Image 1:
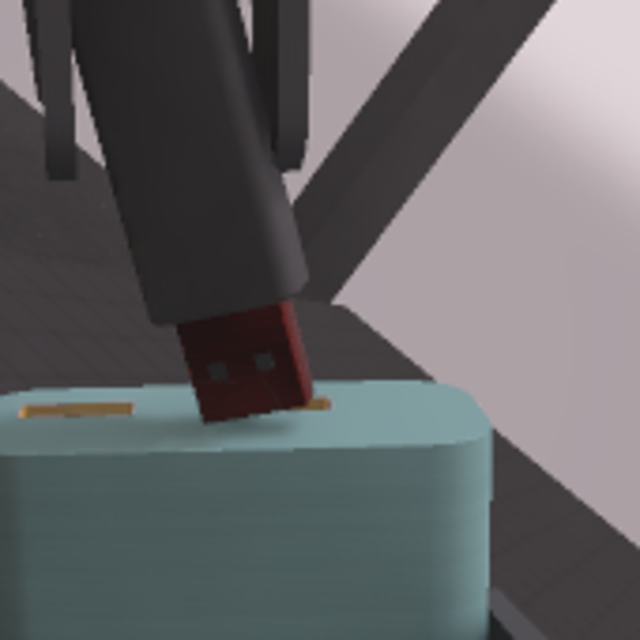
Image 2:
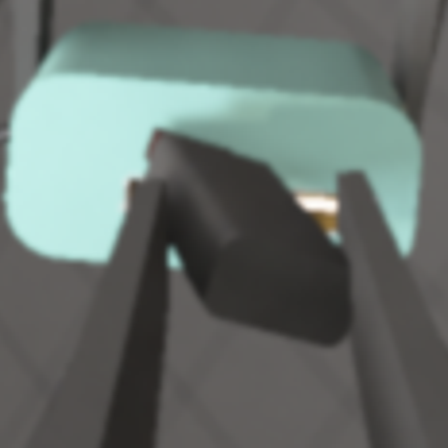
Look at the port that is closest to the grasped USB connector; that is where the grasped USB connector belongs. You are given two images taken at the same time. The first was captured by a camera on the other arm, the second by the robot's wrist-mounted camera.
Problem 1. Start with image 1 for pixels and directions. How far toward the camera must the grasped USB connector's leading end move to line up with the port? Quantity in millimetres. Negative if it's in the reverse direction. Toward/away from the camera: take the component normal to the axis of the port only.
-7.4
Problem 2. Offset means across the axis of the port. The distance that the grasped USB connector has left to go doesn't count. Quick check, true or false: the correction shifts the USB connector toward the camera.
False
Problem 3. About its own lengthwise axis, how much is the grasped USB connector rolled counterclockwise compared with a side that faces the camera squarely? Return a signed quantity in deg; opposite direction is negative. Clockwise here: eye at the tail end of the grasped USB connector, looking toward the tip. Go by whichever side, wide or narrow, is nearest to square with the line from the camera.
-17.6
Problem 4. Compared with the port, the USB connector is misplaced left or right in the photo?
Left
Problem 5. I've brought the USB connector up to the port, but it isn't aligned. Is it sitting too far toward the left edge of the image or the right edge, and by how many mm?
The left edge, 1.6 mm
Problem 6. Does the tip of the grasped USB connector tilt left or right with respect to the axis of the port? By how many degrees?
13.5° right
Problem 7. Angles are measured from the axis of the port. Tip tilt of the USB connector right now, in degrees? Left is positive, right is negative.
-13.5°
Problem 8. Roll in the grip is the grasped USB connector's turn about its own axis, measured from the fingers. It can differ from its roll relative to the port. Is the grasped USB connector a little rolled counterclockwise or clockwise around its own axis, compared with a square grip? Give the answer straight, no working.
clockwise
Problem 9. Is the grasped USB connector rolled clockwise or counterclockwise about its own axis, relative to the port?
clockwise
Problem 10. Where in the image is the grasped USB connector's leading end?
(259, 409)
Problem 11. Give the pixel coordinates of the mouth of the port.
(274, 404)
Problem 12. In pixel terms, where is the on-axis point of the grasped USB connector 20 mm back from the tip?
(211, 232)
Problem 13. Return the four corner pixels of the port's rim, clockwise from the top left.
(218, 400), (328, 397), (332, 409), (218, 412)
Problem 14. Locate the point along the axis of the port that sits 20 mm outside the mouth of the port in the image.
(271, 230)
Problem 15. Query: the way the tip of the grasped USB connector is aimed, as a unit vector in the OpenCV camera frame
[0.26, 0.94, 0.22]
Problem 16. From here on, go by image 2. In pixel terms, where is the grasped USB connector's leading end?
(188, 152)
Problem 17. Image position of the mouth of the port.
(171, 199)
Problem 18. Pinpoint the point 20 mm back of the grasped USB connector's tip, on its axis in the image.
(220, 199)
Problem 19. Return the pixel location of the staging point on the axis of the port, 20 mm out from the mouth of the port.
(163, 250)
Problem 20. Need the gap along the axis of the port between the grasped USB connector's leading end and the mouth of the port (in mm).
1.6
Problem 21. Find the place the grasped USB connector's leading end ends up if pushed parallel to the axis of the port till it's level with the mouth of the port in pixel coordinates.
(188, 149)
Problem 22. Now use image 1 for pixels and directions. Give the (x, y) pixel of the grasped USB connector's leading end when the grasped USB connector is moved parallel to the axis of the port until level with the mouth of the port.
(259, 423)
